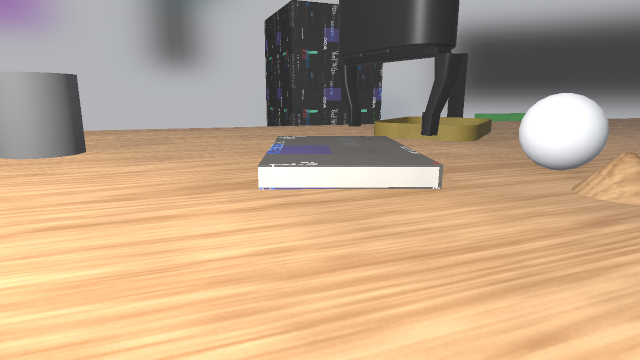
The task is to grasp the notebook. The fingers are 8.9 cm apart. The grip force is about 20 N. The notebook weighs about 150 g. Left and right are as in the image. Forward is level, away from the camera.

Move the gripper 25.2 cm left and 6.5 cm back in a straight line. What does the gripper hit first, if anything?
The plastic cylinder
